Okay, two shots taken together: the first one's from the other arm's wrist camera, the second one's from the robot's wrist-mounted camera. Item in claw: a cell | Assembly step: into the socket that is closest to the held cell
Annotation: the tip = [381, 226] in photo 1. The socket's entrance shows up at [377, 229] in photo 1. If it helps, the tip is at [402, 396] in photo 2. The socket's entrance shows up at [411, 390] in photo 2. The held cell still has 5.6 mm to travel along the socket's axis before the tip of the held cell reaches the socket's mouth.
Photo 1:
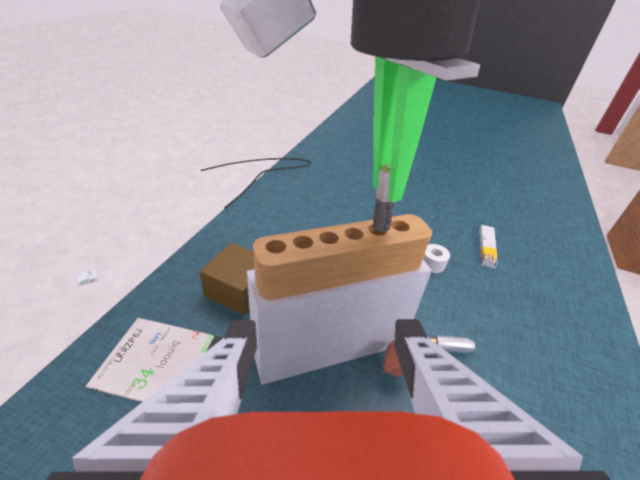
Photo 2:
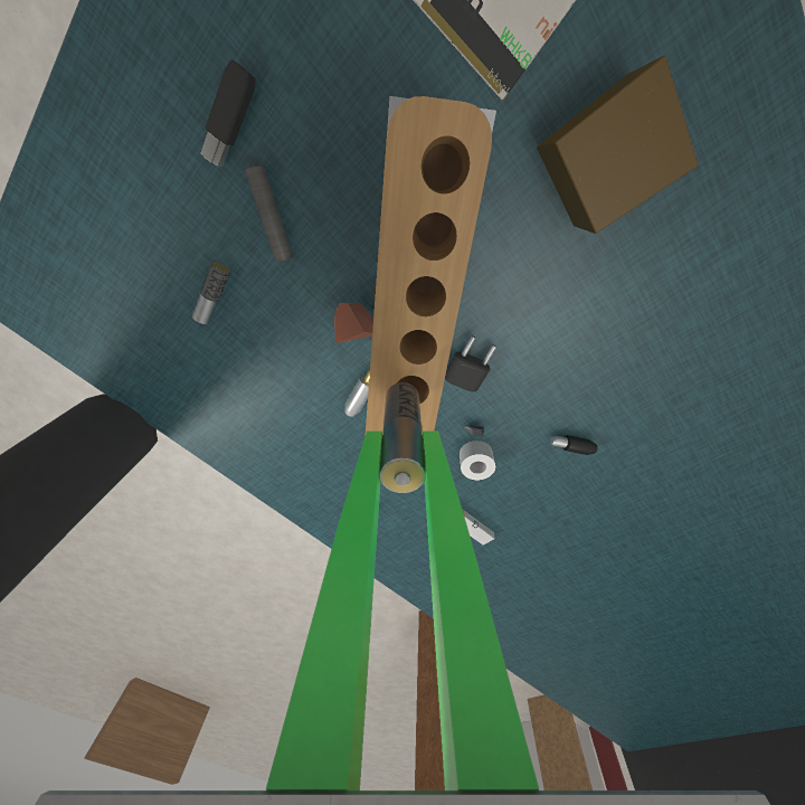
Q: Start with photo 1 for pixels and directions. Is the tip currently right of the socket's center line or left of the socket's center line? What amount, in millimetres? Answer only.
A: 2 mm right
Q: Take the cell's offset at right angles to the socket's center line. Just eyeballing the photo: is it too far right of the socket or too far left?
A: It's too far right.
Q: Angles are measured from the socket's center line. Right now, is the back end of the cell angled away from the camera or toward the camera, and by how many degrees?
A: Away from the camera, 2 degrees
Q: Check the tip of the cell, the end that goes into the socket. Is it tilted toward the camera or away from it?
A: Toward the camera
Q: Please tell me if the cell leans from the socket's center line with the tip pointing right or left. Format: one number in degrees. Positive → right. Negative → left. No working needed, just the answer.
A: 4
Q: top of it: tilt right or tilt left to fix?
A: right
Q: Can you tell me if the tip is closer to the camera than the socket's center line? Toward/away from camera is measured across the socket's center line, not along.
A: yes
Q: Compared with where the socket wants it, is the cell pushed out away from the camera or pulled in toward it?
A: Pulled in
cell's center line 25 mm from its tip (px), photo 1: [385, 199]
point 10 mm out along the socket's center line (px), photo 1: [379, 219]
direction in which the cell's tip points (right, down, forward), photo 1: [-0.02, 0.79, 0.61]
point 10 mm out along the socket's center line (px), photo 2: [410, 403]
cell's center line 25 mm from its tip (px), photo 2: [402, 430]
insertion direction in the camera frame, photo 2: [0.06, -0.53, 0.84]
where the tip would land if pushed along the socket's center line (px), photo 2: [403, 390]
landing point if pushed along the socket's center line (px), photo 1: [380, 232]
